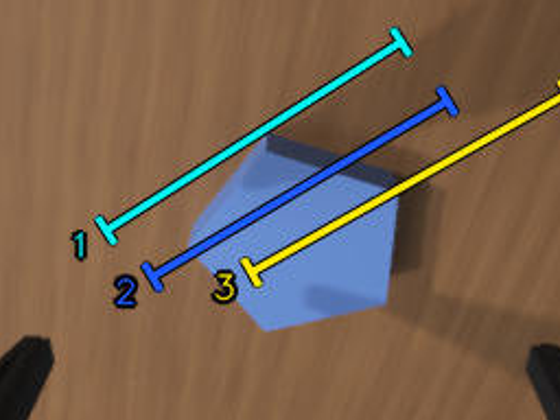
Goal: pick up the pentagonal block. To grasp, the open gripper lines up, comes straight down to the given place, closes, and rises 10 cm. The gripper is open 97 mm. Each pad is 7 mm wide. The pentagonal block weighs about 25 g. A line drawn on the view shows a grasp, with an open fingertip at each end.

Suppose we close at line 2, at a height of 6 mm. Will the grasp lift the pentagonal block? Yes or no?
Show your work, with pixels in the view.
Open fingertips: [152, 276] and [447, 101]
Way in: clear.
The fingers overlap it by 6 mm from their tips.
Width at the pads: 47 mm
Once gripped, the pads press on it about 20° from head-on.
Weight: about 25 g
Center of mass: [300, 237], 13 mm horizontally from the middle of where it's gripped
The pads can hold that.
Answer: Yes
